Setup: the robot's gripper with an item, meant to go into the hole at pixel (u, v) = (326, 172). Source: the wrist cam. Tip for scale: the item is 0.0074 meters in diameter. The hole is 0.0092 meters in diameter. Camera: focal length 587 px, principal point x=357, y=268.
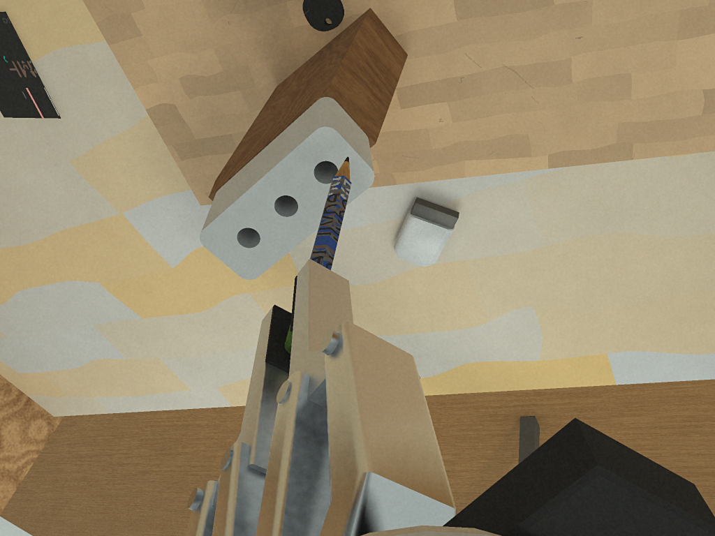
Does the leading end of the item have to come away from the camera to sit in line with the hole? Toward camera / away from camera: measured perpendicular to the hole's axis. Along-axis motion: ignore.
Yes

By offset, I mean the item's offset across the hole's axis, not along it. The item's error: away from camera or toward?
Toward the camera.

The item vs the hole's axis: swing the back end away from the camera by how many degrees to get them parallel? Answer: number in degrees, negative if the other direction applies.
-13

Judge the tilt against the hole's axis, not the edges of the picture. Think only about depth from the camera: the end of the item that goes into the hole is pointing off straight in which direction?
Toward the camera

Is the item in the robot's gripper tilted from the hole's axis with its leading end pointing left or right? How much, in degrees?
Right, 10°

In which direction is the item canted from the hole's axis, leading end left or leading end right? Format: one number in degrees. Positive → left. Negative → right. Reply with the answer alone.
-10

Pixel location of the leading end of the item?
x=347, y=157

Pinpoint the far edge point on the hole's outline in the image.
x=326, y=183

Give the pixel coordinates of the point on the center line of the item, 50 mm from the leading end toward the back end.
x=323, y=252

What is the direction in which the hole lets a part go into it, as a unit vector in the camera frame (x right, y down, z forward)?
[-0.04, -0.53, 0.85]

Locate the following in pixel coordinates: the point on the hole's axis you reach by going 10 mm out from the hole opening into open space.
x=325, y=183

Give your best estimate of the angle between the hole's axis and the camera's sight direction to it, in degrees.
23°

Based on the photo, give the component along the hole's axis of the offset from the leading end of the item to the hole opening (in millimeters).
7.1 mm

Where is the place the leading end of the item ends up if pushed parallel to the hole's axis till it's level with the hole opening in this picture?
x=347, y=150

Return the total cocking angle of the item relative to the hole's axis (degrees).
16°
